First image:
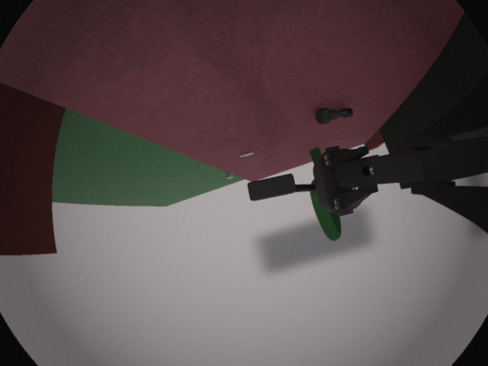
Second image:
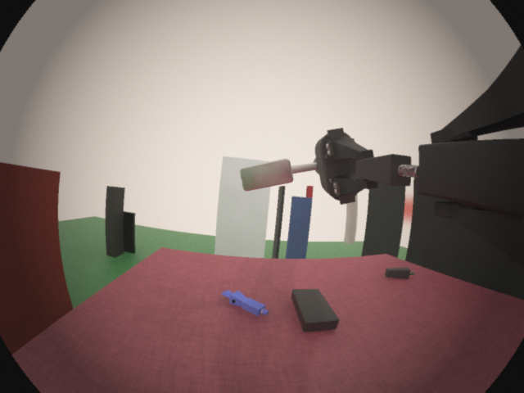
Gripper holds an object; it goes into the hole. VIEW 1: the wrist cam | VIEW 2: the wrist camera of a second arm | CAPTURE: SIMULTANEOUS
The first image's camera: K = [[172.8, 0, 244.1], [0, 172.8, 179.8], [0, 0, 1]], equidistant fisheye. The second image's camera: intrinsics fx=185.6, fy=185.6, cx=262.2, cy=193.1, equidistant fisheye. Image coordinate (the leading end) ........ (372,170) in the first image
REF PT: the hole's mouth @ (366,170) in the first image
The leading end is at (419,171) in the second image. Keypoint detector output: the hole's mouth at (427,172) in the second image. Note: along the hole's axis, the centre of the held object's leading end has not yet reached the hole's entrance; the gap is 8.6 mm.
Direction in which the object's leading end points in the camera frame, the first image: [0.19, 0.00, 0.98]
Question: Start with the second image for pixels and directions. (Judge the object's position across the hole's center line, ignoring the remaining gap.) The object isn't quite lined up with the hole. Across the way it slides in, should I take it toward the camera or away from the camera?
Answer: toward
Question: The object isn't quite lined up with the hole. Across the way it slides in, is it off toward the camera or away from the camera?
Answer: away
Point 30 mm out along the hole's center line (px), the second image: (396,170)
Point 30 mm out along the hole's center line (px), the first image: (383,168)
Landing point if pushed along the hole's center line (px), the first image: (368,170)
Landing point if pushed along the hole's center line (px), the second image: (429,172)
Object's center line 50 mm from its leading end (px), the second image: (376,169)
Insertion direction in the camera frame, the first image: [0.19, 0.00, 0.98]
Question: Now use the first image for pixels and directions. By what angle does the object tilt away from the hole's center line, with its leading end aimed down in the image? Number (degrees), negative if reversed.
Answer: 0
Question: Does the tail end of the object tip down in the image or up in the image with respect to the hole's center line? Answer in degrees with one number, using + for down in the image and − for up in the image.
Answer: 0
